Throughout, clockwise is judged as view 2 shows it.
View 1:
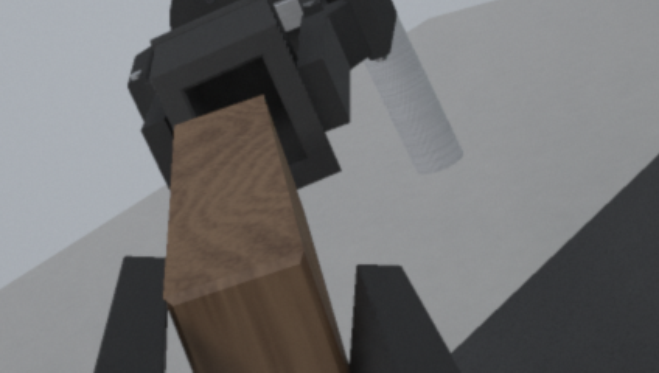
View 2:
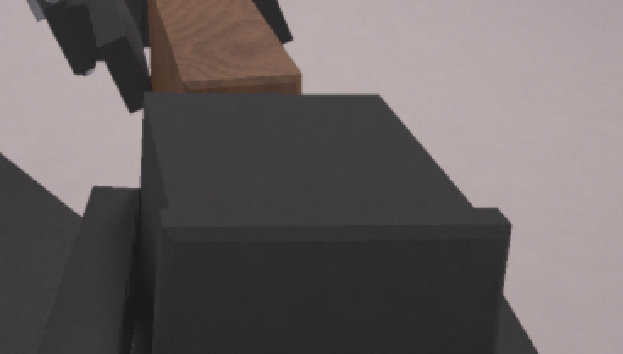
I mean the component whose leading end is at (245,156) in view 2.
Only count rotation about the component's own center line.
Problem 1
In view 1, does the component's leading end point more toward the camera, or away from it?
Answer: away

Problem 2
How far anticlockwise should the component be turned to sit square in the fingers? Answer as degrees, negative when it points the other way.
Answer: 21.8
